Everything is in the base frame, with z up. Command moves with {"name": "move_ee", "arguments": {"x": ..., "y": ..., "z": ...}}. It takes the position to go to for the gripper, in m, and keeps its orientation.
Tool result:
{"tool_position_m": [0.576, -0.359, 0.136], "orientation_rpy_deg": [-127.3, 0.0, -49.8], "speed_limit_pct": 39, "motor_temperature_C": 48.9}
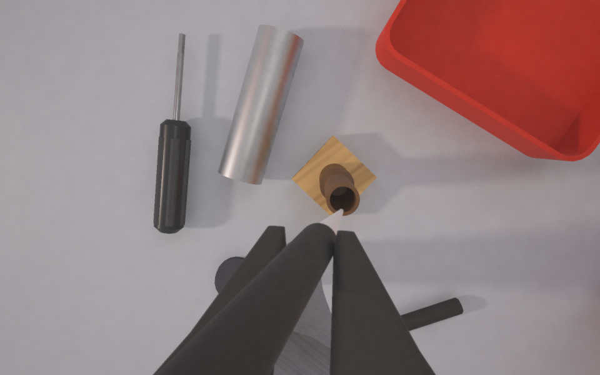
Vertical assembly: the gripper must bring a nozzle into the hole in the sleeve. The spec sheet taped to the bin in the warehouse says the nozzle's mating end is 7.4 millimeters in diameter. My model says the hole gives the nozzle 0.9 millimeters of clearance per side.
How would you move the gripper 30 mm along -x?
{"name": "move_ee", "arguments": {"x": 0.546, "y": -0.359, "z": 0.136}}
